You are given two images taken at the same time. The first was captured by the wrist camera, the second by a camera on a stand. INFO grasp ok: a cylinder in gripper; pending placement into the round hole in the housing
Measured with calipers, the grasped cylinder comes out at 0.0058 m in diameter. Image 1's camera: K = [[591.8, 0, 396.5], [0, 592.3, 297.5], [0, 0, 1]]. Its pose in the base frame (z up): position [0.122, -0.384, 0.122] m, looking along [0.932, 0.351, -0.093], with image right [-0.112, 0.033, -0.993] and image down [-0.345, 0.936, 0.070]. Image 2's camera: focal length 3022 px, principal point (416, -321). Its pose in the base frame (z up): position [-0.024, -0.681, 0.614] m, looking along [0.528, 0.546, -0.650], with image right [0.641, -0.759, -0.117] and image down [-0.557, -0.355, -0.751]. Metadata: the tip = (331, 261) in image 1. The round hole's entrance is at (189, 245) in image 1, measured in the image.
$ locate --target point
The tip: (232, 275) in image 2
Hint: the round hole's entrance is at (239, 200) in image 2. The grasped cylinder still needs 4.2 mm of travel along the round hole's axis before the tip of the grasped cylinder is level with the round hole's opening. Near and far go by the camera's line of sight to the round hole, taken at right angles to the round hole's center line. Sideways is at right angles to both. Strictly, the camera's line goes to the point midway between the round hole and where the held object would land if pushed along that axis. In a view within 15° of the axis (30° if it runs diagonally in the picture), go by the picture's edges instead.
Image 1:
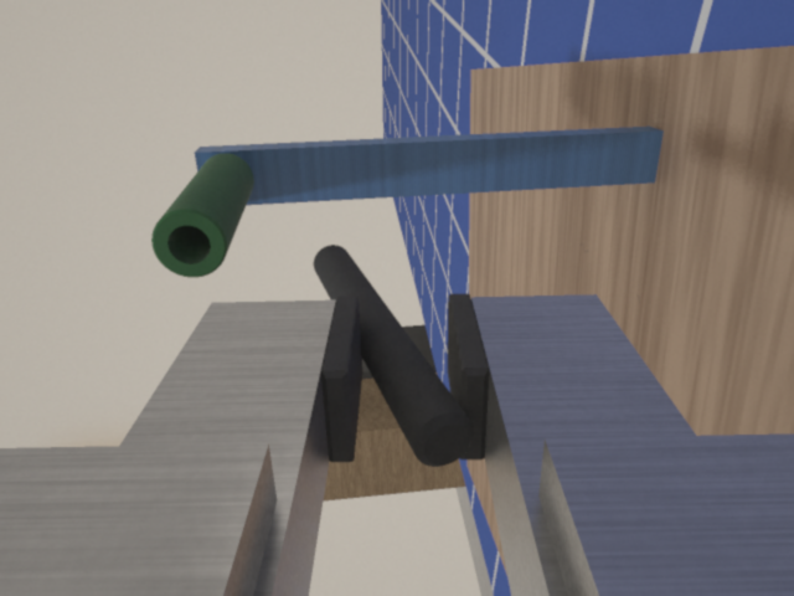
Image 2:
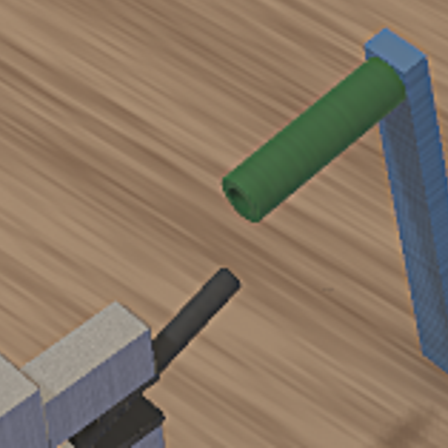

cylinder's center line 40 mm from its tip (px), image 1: (422, 405)
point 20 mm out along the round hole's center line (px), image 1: (157, 300)
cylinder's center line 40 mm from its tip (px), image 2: (95, 421)
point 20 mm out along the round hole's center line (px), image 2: (165, 262)
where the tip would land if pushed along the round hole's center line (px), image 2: (247, 262)
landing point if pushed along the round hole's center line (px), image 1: (330, 251)
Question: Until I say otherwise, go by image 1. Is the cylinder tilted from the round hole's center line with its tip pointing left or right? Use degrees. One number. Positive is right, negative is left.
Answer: -11.1
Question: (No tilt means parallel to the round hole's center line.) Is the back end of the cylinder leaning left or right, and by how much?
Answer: Right, 11.1°
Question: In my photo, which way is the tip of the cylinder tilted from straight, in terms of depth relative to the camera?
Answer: Away from the camera
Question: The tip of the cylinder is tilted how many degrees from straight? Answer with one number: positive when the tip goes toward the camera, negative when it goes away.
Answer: -4.2°
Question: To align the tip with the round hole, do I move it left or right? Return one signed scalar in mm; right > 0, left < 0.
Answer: -21
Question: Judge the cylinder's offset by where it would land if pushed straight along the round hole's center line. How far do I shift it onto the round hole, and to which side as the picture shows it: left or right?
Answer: 21 mm to the left
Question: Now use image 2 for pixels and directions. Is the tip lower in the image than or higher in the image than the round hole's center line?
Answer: lower
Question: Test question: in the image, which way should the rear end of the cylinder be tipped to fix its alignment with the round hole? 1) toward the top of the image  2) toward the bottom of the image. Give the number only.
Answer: 1
